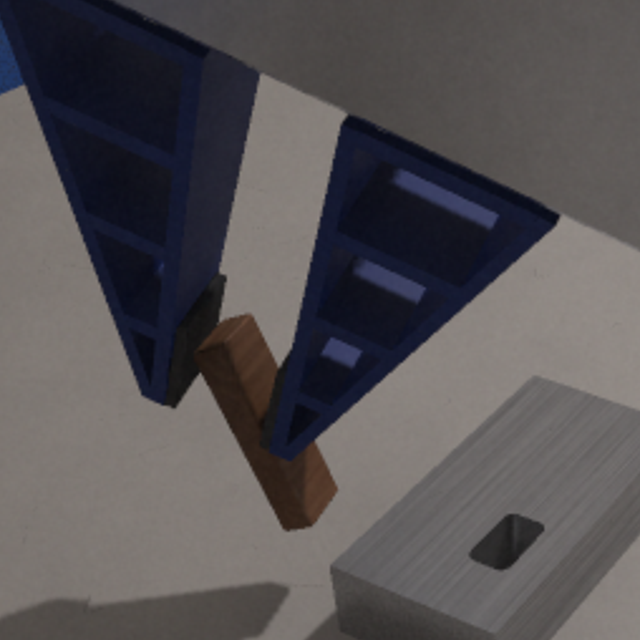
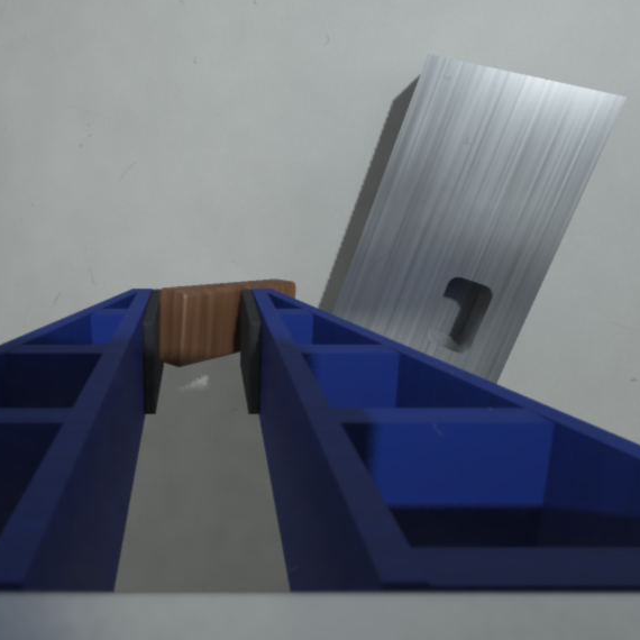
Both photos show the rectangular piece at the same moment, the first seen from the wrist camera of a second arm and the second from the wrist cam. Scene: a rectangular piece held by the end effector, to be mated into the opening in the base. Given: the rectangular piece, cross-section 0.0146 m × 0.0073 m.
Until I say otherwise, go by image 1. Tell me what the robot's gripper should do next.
Swing the rectangular piece's rear end 17.5° right and 13.0° towards the camera, pivoting on its tip. Roll it 16.6° clockwise, as seen from its rear end. Move the rectangular piece 38 mm right and 13 mm towards the camera. Then slide it straight in.
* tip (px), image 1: (312, 510)
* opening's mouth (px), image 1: (507, 541)
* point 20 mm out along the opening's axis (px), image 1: (504, 460)
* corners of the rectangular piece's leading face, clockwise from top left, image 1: (310, 494), (341, 488), (313, 528), (282, 533)
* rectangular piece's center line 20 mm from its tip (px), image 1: (268, 424)
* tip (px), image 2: (282, 308)
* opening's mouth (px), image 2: (459, 315)
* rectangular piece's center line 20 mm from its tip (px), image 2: (233, 316)
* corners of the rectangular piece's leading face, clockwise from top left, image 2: (272, 278), (297, 281), (293, 340), (268, 334)
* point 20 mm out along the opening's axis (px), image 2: (471, 340)
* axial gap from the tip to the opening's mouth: 2 mm
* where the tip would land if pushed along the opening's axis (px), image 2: (284, 307)
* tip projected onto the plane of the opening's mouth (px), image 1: (313, 517)
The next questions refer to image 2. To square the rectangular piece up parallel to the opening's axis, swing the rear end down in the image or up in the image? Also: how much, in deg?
5.4° down
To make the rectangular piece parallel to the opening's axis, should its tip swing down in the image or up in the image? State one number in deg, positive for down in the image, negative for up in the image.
-5.4
